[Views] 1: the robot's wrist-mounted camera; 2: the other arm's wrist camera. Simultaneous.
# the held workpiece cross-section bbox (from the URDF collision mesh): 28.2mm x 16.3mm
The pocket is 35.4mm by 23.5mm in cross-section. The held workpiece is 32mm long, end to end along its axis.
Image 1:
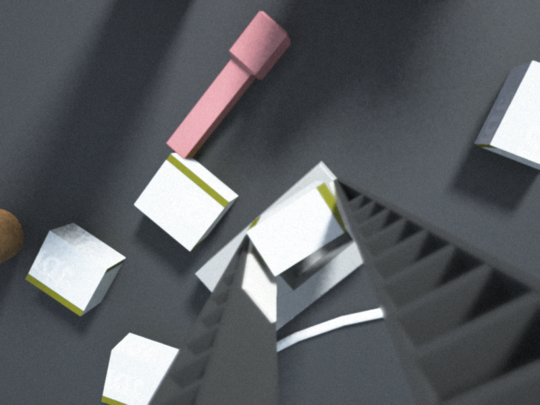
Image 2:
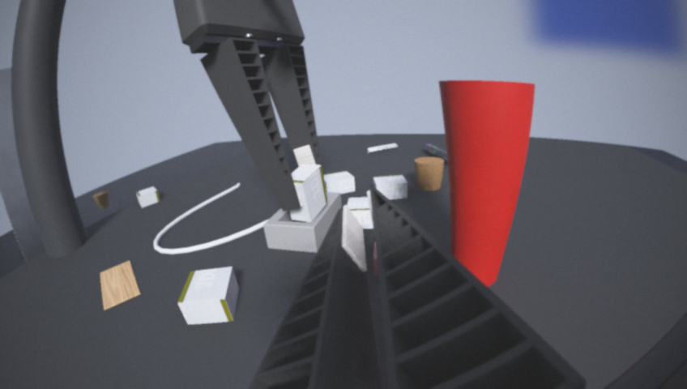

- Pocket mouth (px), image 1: (307, 242)
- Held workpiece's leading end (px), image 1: (296, 218)
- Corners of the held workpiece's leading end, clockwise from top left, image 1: (253, 220), (315, 181), (338, 216), (276, 255)
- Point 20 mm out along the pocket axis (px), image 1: (303, 257)
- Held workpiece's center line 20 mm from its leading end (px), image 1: (298, 225)
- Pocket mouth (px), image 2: (300, 212)
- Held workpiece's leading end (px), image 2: (310, 210)
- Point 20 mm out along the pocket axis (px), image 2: (296, 188)
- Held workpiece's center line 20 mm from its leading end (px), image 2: (305, 187)
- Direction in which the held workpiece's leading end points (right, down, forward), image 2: [0.13, 0.87, 0.48]
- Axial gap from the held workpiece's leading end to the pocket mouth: 0.0034 m
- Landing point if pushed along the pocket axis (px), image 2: (310, 214)
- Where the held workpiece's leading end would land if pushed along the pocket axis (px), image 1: (296, 216)

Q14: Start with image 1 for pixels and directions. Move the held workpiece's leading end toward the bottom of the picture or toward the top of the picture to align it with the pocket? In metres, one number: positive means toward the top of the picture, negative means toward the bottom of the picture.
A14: -0.0102

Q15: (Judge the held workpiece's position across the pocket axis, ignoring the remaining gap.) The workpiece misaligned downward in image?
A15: No

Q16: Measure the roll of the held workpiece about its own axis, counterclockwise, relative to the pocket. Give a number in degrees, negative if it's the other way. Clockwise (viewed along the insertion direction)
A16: -9

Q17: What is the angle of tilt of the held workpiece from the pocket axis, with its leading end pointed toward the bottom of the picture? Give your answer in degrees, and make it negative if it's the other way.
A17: 6

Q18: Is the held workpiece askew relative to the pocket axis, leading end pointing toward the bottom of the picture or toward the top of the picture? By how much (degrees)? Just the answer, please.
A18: Down, 6°

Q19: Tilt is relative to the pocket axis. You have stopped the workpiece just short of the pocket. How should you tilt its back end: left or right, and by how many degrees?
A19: Left, 7°

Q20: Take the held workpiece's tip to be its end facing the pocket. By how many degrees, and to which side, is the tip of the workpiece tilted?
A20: 7° to the left
